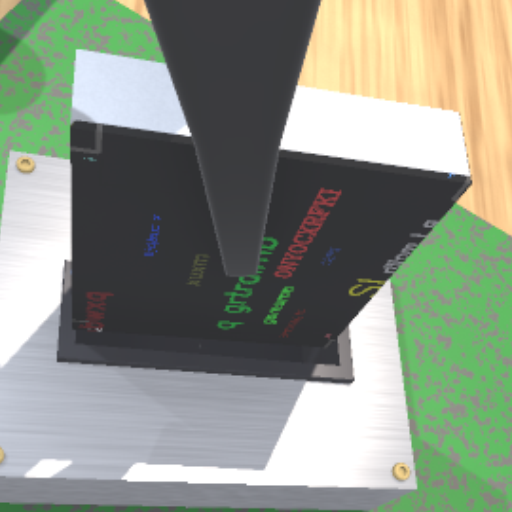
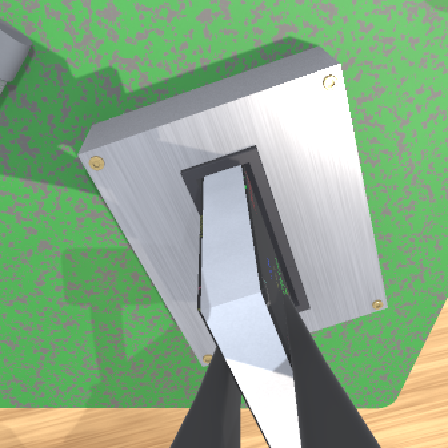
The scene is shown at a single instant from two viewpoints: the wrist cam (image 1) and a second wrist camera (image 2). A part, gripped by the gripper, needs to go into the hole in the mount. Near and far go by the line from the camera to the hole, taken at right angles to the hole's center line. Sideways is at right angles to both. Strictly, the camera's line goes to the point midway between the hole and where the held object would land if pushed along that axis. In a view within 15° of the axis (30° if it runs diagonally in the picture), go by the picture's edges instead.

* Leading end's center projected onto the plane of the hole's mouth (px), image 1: [202, 319]
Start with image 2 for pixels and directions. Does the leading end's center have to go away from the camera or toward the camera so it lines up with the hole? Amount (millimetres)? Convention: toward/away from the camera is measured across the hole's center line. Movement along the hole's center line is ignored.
4.0 mm away
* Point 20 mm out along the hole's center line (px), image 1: [229, 291]
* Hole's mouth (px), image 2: [253, 249]
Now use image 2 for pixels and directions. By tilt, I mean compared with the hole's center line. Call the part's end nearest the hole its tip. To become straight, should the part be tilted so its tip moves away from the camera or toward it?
It should be tilted so its tip moves toward the camera.
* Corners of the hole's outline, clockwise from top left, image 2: [195, 180], [249, 161], [299, 305], [257, 319]
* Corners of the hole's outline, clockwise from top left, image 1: [79, 274], [334, 302], [340, 365], [75, 343]
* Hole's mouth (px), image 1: [214, 321]
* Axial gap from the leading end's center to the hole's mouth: 4.3 mm
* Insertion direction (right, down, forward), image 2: [-0.15, -0.57, 0.81]
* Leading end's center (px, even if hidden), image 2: [252, 248]
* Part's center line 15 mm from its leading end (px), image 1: [214, 291]
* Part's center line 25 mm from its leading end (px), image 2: [257, 279]
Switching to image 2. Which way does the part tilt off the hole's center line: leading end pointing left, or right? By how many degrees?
1° right
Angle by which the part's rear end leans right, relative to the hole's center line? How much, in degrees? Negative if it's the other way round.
-1
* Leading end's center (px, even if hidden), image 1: [205, 313]
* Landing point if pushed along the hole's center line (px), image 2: [251, 243]
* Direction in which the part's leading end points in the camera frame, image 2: [-0.12, -0.55, 0.83]
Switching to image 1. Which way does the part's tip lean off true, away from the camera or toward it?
Away
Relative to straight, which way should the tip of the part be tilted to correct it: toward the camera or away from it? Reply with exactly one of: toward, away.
toward
